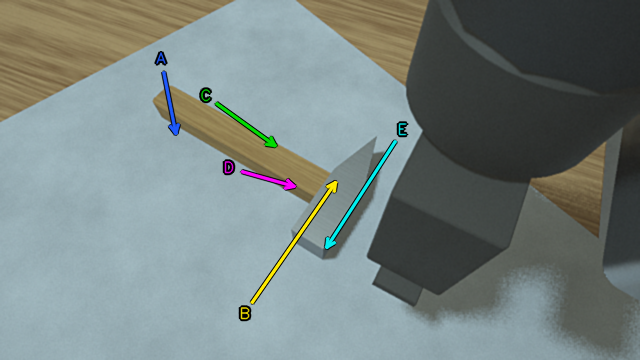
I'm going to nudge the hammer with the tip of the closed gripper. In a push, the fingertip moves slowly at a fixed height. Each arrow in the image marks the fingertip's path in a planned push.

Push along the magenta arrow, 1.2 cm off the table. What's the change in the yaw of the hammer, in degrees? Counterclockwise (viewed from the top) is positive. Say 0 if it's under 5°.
-8
